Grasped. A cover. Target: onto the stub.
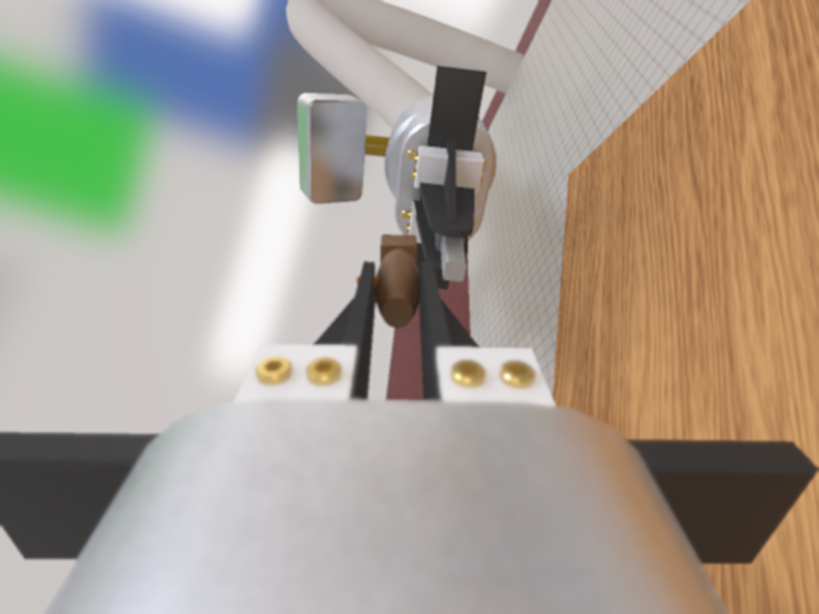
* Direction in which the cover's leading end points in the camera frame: [-0.01, -0.50, 0.86]
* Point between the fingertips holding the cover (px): [397, 279]
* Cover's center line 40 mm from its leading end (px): [397, 311]
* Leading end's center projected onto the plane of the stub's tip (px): [399, 242]
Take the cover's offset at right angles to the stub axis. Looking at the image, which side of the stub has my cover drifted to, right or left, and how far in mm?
Left, 20.1 mm
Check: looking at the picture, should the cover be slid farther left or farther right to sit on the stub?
Farther right
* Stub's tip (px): [454, 271]
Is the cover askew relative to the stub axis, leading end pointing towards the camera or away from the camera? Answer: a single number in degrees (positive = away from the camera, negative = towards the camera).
1
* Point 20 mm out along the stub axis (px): [458, 300]
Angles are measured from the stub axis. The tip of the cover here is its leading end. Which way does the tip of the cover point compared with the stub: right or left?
Left
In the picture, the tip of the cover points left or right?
left
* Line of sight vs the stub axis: 29°
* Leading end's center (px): [398, 250]
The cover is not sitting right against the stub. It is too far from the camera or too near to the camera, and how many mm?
Too near to the camera, by 12.5 mm.
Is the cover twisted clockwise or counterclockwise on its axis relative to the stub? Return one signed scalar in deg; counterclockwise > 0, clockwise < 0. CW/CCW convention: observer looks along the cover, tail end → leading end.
5
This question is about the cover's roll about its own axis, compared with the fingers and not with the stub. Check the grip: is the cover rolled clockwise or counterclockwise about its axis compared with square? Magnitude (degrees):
0°
